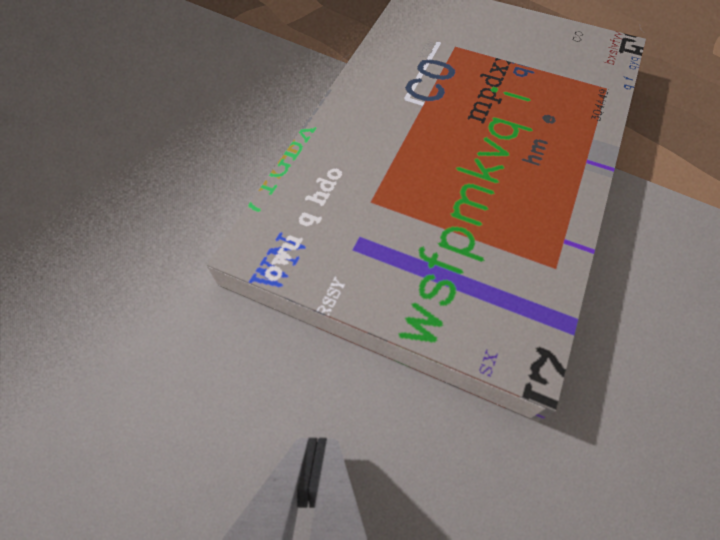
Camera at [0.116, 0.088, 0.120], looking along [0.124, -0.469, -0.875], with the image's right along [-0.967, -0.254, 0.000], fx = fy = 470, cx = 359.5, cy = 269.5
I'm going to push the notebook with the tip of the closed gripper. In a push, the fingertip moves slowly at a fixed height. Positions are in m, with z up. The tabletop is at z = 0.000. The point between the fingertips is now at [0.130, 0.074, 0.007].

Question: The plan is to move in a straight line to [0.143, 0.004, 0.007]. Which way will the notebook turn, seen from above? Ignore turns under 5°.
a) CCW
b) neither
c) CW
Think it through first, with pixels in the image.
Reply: The push goes from [318, 445] to [343, 196].
In the image, it goes mostly up.
The center of mass is at [456, 148].
The push's line passes left of the center of mass.
Pushing up, left of the center of mass, turns it clockwise.
Answer: c

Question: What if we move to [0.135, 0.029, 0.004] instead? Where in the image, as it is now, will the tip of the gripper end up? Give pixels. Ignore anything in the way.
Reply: [349, 279]

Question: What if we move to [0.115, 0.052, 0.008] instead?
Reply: [400, 368]

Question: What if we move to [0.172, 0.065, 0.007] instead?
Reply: [165, 363]

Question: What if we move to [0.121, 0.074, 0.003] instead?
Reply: [354, 457]

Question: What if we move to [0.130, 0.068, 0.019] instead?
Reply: [322, 404]

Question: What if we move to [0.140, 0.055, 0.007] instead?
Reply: [299, 356]
